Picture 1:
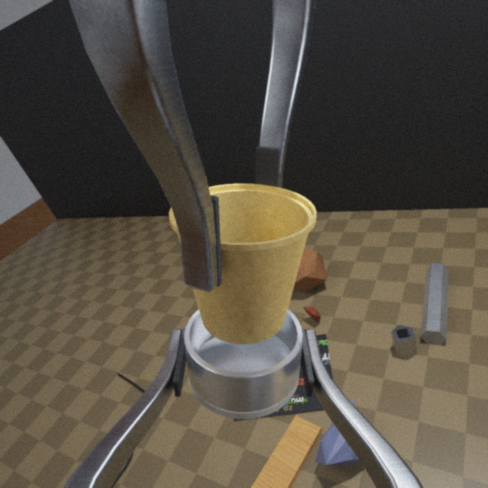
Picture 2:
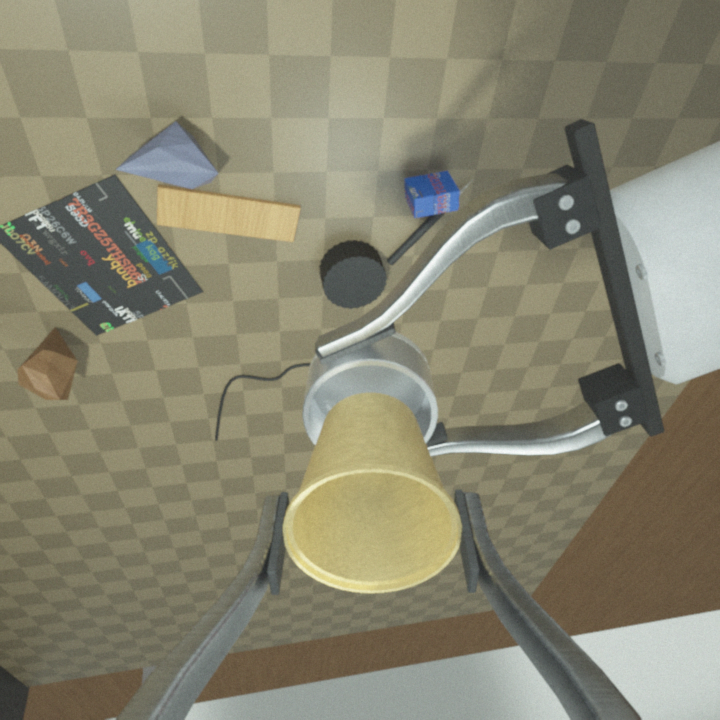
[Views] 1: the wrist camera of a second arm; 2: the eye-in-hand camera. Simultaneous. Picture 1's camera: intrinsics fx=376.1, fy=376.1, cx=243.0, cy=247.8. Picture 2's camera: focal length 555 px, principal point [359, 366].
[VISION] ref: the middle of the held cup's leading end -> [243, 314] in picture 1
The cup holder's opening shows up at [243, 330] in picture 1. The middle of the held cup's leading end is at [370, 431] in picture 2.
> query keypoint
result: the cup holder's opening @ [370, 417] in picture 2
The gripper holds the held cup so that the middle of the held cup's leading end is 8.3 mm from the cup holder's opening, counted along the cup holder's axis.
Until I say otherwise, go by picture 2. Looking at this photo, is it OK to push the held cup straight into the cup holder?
Yes. It's lined up and straight, so slide it straight in.

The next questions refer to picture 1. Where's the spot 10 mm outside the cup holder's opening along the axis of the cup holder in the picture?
[243, 311]

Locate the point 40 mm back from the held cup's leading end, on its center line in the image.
[242, 226]

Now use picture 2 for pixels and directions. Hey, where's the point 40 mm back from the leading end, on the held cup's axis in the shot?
[371, 518]

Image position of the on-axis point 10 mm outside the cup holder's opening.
[370, 434]

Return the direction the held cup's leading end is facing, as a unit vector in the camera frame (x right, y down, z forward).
[0.01, -0.53, 0.85]

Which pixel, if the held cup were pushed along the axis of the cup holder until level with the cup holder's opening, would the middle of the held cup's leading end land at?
[370, 417]

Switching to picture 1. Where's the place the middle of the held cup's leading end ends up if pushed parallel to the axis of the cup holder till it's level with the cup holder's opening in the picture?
[243, 330]
